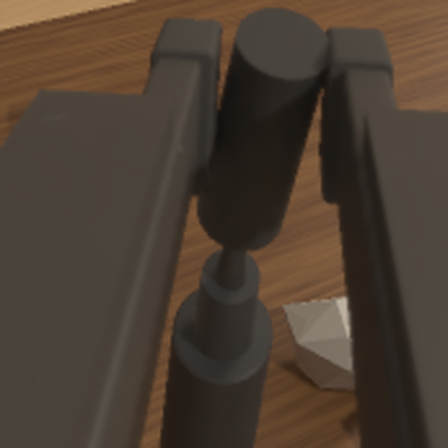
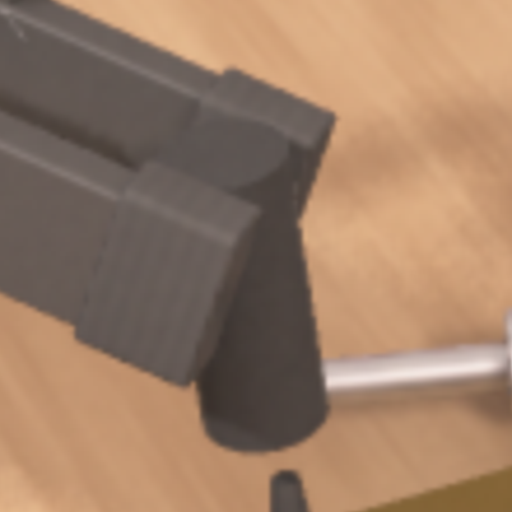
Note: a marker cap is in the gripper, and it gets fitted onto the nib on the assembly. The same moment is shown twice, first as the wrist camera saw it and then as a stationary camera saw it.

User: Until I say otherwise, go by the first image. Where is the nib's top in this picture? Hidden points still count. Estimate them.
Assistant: [236, 237]
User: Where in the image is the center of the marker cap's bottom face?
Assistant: [240, 211]
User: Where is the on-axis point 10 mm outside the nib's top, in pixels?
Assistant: [241, 199]
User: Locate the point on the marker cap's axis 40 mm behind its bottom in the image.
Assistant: [282, 46]
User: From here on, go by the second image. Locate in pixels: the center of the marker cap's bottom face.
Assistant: [266, 416]
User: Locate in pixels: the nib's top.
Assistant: [285, 478]
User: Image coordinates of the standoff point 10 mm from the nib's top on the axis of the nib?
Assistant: [277, 412]
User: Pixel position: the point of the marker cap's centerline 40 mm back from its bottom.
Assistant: [223, 160]
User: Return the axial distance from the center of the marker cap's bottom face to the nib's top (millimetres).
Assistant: 9.2 mm
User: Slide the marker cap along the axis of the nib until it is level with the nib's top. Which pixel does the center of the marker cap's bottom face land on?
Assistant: [273, 476]
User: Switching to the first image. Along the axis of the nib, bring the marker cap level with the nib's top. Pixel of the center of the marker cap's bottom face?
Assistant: [235, 245]
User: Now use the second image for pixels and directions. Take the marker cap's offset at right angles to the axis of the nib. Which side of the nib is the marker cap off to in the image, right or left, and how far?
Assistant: Left, 1.6 mm
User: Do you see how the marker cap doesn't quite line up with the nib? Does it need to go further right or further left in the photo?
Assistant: It needs to go further right.
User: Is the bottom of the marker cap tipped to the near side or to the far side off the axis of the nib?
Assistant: far side
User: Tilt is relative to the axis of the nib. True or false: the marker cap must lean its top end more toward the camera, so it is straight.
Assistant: False
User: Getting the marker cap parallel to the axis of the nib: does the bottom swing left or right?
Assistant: left
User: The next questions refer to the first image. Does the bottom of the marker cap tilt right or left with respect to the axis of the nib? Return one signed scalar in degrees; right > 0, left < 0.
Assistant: -5
